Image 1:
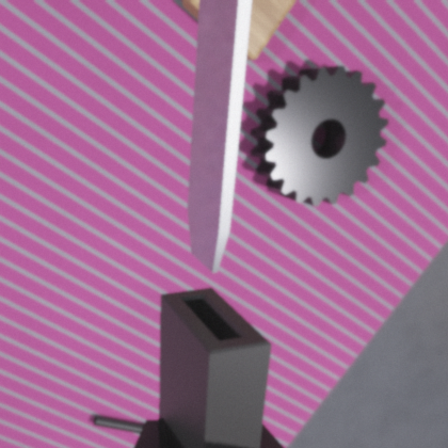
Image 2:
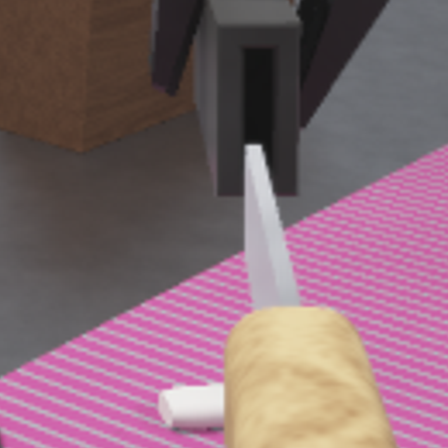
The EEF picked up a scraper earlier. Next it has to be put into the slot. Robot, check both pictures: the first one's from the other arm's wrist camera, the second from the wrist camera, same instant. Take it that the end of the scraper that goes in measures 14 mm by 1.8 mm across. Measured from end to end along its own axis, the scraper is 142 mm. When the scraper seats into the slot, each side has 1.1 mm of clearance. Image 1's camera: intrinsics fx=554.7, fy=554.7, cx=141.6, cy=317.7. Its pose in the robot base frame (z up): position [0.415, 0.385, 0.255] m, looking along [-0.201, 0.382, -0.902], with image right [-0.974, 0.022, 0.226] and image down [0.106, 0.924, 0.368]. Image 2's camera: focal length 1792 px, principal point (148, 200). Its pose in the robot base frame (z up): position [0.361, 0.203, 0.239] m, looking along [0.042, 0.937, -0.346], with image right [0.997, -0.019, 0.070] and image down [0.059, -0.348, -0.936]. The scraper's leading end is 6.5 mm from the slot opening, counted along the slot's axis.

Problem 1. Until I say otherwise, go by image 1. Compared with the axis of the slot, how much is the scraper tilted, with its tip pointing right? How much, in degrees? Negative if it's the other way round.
-1.4
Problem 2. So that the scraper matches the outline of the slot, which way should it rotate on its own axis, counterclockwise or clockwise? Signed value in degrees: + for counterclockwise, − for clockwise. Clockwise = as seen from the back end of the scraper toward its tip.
0.0
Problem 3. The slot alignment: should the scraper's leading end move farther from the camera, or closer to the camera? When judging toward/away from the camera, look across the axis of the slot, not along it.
Closer
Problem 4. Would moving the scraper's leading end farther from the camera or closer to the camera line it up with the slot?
Closer
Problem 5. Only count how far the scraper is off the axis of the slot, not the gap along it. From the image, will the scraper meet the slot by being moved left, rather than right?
No
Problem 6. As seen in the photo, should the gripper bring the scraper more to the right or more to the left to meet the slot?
It should bring it more to the right.
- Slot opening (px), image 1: (211, 315)
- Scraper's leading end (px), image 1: (203, 262)
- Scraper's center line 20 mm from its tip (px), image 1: (212, 148)
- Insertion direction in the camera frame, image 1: [0.00, 0.89, 0.45]
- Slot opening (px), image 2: (258, 110)
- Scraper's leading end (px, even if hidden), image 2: (248, 184)
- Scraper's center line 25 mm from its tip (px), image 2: (261, 242)
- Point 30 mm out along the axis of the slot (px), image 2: (280, 171)
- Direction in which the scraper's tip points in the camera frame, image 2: [0.00, -0.27, 0.96]
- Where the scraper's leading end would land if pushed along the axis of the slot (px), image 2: (245, 171)
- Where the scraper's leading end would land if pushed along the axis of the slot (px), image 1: (202, 295)
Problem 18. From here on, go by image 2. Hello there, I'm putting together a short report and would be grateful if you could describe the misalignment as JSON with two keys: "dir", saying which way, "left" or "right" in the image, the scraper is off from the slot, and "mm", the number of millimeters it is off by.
{"dir": "left", "mm": 1.6}
